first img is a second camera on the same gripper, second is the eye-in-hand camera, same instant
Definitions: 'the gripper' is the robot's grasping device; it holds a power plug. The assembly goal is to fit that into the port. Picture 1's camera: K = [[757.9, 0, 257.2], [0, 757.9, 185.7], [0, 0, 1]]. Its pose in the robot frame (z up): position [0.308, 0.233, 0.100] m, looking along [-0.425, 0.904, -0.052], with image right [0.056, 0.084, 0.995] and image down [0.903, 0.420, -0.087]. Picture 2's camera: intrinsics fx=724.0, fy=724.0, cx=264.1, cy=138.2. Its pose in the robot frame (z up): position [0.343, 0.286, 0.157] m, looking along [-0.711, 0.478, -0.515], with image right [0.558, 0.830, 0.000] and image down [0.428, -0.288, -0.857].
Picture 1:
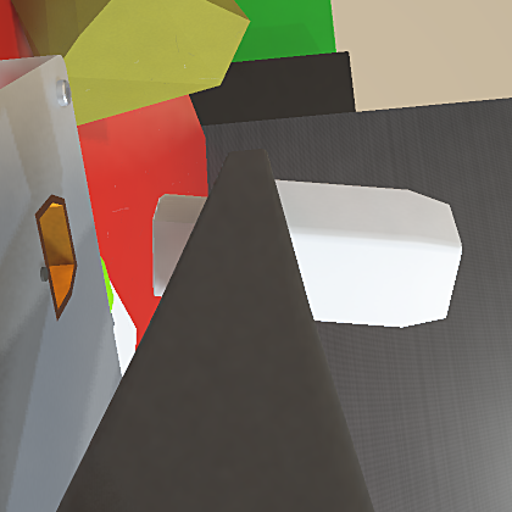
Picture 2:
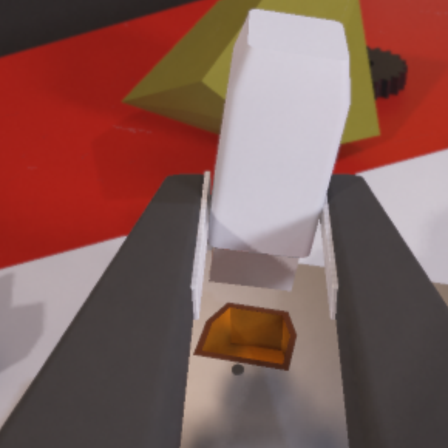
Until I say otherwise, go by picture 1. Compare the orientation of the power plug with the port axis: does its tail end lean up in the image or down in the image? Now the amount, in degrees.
down, 9 deg

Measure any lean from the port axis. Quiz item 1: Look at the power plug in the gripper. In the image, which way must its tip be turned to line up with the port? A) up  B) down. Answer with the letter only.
B

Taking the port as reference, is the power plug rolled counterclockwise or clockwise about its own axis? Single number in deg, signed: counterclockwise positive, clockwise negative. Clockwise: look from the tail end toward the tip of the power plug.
+12

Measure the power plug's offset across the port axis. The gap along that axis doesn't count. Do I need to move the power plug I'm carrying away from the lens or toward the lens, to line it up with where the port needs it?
I need to move it toward the lens.

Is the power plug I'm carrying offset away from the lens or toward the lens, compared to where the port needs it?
It's offset away from the lens.

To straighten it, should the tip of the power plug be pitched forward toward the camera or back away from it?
The tip should be pitched back away from the camera.

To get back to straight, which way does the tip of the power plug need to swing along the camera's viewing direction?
Away from the camera
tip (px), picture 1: [158, 238]
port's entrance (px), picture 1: [59, 249]
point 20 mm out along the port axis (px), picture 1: [196, 238]
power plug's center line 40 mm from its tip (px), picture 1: [434, 259]
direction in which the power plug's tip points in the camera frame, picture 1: [-1.00, -0.08, 0.01]
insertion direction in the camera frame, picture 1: [-0.99, 0.09, 0.05]
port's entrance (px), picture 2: [249, 333]
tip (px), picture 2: [250, 265]
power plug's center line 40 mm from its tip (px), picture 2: [295, 45]
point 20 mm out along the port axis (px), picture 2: [247, 242]
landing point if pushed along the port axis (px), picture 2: [251, 328]
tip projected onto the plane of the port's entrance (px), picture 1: [61, 246]

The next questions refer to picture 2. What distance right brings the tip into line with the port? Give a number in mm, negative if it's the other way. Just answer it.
-0.3
